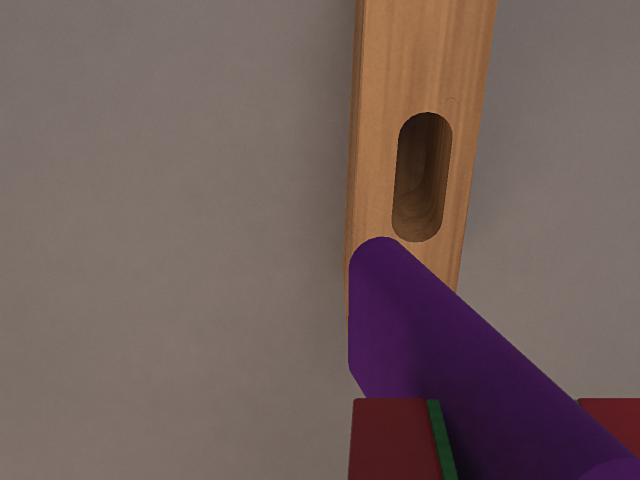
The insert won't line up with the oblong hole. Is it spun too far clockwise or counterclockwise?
It's spun 1.5° too far counterclockwise.
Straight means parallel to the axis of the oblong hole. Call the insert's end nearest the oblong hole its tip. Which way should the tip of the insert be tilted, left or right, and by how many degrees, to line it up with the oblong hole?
Right, 17.0 degrees
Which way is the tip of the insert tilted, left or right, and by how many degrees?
Left, 17.0 degrees
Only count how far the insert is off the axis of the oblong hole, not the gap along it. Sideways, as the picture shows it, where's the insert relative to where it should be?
Too far left
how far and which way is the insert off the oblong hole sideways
13.6 mm left
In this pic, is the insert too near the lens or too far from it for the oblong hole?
Too far
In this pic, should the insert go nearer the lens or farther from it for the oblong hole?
Nearer
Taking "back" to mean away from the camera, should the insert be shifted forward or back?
forward
